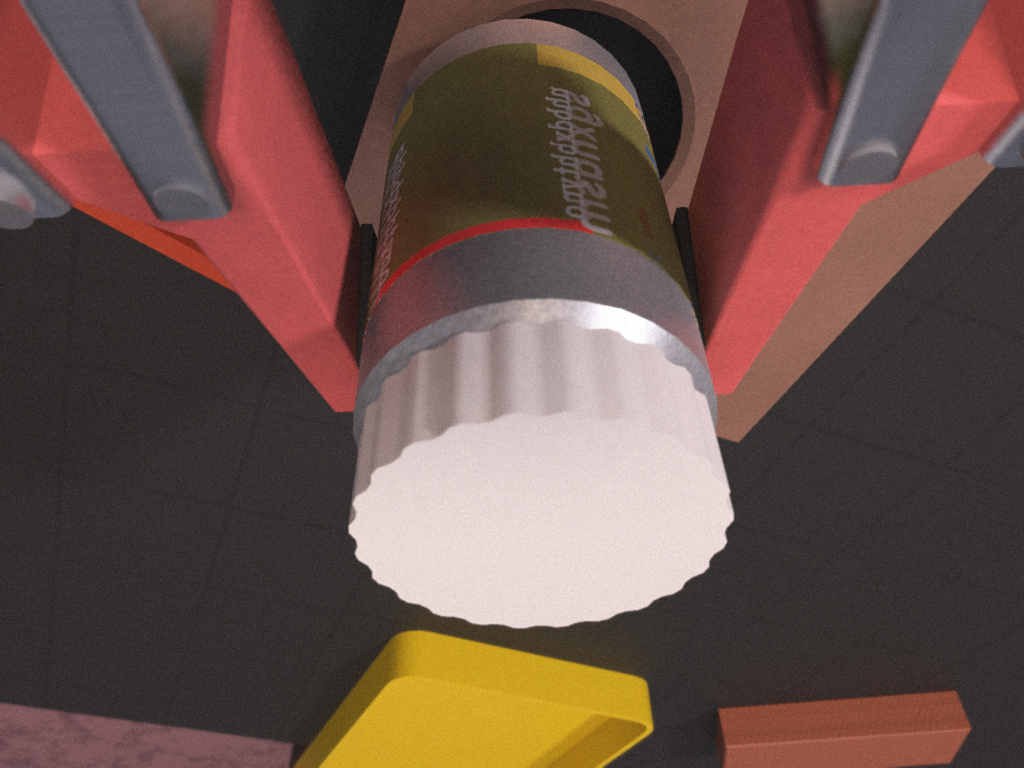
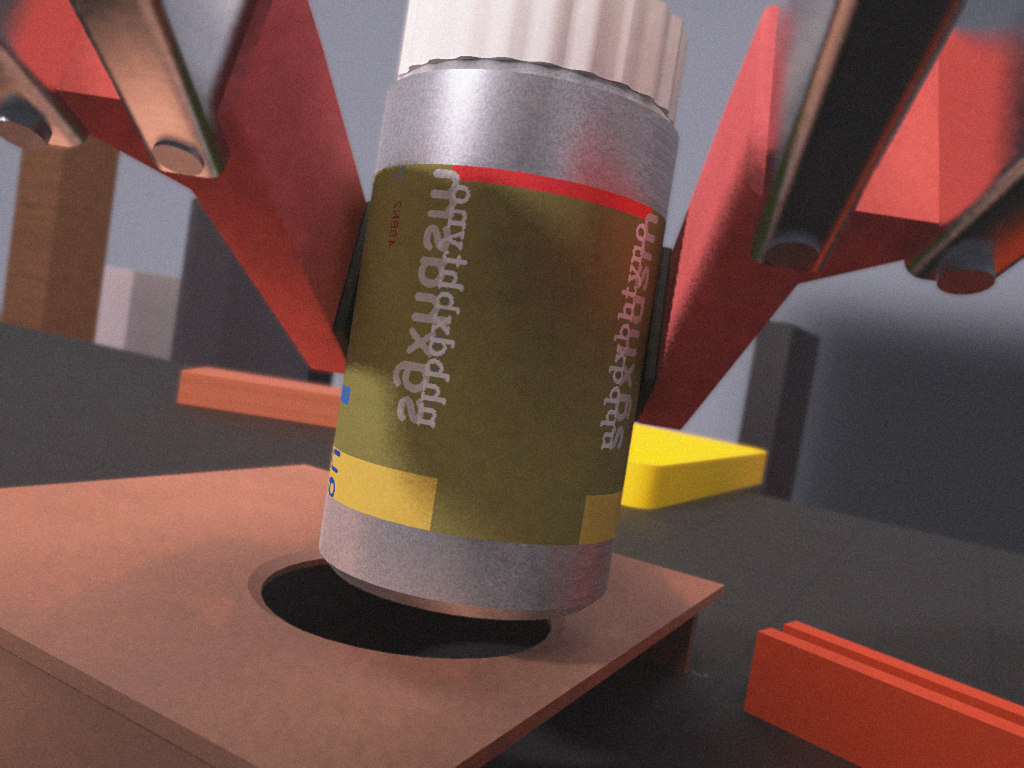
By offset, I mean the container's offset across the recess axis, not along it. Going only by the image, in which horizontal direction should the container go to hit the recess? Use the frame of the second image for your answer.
Leftward

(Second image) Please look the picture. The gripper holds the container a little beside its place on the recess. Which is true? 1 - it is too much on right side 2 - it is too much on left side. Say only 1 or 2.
1

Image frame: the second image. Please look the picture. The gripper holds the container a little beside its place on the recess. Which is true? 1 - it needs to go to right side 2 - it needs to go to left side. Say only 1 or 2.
2

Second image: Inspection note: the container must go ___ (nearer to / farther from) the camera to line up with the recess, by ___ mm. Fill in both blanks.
Farther from, 4 mm

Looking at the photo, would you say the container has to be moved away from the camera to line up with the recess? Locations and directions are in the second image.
Yes
